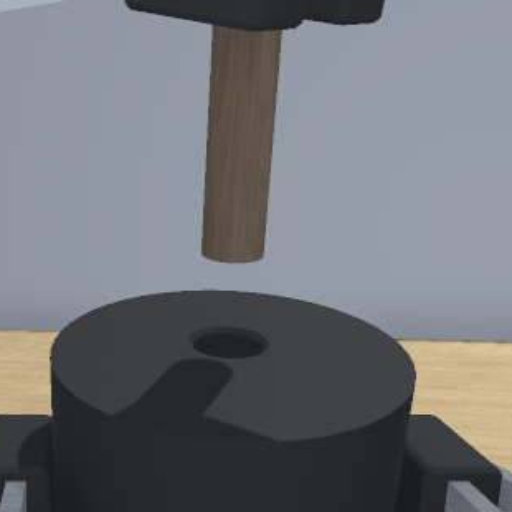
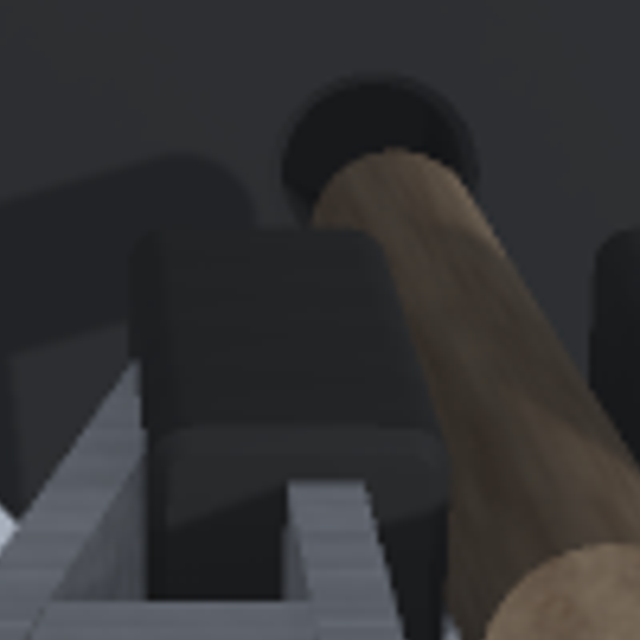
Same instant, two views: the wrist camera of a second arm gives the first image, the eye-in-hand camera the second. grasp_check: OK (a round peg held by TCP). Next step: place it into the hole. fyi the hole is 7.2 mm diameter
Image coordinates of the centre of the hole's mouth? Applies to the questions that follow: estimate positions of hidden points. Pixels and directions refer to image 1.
(228, 341)
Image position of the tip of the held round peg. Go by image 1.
(232, 253)
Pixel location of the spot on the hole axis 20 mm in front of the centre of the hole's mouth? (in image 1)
(240, 145)
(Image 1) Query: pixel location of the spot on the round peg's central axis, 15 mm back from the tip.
(242, 95)
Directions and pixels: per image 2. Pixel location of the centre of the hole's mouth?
(374, 175)
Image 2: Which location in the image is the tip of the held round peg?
(393, 232)
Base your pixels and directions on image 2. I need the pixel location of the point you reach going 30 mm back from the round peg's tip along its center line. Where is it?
(525, 497)
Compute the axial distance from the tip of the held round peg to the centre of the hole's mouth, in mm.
9.5 mm
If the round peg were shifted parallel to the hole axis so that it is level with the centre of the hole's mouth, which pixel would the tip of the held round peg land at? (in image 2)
(366, 175)
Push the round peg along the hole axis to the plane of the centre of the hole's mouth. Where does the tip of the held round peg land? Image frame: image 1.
(226, 342)
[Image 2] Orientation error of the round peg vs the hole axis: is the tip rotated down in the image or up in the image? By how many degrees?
0 deg
